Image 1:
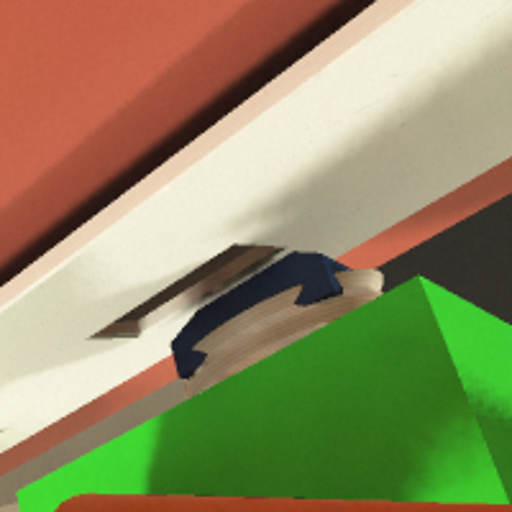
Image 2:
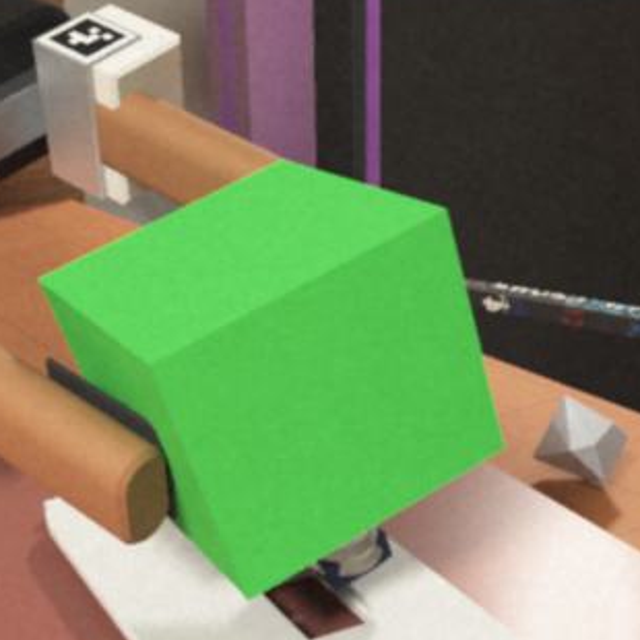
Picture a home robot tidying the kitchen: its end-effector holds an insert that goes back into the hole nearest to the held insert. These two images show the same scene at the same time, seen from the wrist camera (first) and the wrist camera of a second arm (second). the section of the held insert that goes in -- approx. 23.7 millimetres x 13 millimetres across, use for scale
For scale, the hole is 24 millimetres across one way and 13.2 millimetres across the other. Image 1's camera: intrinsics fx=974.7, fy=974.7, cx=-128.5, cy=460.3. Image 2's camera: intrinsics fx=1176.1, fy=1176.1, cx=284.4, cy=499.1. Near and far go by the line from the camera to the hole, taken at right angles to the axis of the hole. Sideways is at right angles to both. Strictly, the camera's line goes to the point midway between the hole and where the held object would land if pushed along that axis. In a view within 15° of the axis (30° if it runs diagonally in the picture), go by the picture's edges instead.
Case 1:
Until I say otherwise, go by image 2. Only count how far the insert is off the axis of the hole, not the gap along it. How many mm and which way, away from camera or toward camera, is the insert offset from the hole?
9.6 mm away from the camera.
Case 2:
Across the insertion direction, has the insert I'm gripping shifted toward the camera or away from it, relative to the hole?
It has shifted away from the camera.
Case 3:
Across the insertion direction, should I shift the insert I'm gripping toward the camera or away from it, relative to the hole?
I should shift it toward the camera.
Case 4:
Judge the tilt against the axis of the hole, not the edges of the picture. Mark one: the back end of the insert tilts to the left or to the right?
left
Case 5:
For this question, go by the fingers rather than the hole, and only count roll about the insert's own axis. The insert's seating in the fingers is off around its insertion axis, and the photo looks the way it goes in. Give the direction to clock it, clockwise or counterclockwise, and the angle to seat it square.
counterclockwise, 20.0°
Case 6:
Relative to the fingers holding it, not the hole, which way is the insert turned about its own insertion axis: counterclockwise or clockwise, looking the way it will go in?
Clockwise
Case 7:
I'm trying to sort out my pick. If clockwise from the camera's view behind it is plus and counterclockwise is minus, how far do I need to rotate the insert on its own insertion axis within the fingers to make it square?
-20.0°
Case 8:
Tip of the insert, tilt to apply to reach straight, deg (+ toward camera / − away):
8.2°
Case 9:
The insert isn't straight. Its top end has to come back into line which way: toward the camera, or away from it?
away
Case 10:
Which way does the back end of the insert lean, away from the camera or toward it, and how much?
Toward the camera, 8.2 degrees.
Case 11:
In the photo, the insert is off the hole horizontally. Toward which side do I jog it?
The left side
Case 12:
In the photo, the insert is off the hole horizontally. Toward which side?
The right side
